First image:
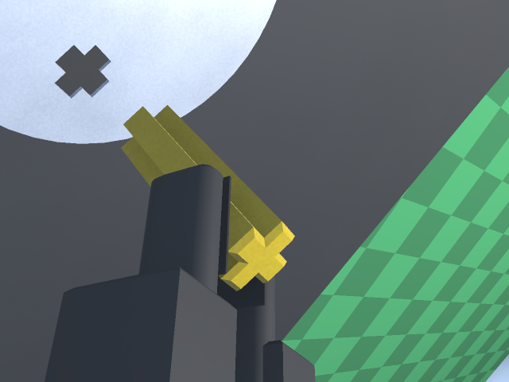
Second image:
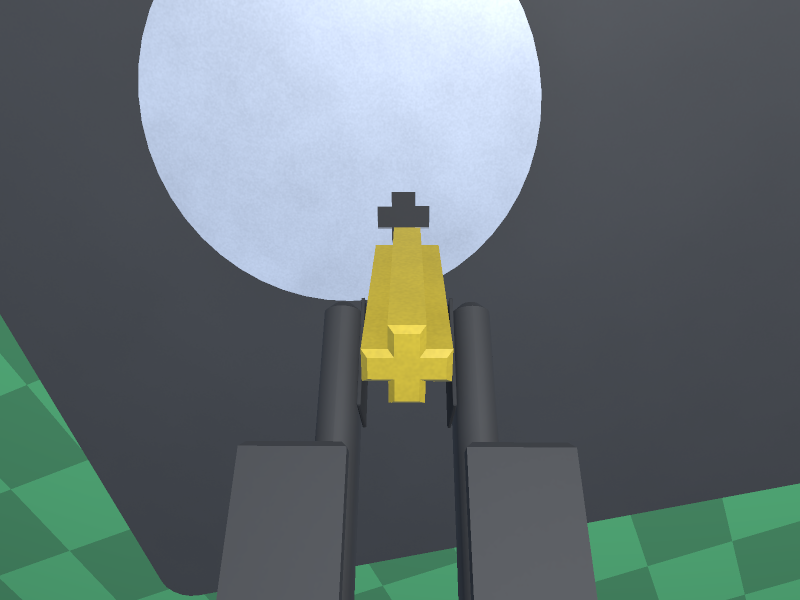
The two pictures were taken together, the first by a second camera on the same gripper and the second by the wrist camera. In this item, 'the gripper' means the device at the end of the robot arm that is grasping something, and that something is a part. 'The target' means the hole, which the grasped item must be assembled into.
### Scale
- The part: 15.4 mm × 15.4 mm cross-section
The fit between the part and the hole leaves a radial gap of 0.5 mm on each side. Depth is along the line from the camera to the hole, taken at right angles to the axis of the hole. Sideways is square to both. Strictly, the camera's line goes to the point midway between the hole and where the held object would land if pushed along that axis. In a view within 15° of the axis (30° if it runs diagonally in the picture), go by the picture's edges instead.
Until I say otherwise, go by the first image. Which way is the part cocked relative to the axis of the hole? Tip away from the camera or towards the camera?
Away

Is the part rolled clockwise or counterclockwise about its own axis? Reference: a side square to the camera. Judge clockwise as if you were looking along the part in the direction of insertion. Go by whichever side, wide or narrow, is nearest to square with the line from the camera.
Counterclockwise

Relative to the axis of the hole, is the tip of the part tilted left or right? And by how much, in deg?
1° right
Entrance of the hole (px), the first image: (83, 72)
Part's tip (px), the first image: (149, 131)
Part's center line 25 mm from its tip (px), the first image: (196, 185)
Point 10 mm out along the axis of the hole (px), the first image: (95, 86)
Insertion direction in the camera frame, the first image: [-0.56, -0.54, 0.63]
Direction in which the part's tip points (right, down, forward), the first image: [-0.53, -0.54, 0.66]
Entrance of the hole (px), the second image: (403, 217)
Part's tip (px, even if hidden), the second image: (407, 255)
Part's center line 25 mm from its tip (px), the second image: (407, 299)
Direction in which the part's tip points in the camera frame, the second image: [0.01, -0.44, 0.90]
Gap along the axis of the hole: 41.3 mm
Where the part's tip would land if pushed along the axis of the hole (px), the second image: (402, 209)
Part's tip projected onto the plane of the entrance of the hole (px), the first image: (89, 65)
